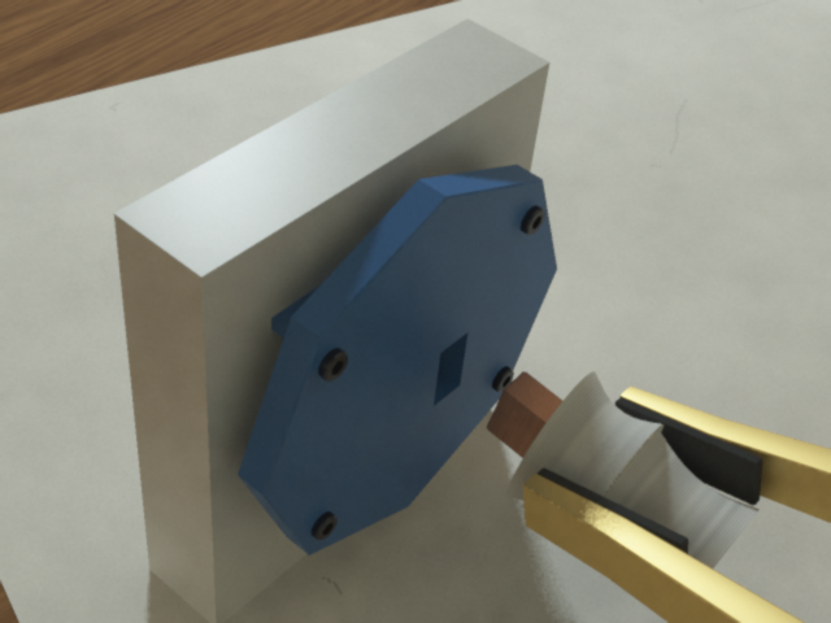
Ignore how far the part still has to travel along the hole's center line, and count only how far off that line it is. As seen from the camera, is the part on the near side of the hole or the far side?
far
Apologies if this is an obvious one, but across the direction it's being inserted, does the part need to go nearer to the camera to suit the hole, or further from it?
nearer
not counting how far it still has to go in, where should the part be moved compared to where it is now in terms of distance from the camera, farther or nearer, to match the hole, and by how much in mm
nearer, 12.0 mm
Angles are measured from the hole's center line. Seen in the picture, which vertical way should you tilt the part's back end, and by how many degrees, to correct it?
Up, 4°
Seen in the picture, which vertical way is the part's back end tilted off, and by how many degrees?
Down, 4°
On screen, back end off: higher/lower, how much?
Lower, 4°
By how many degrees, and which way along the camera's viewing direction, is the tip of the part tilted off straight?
10° toward the camera
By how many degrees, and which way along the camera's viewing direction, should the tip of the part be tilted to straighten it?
10° away from the camera
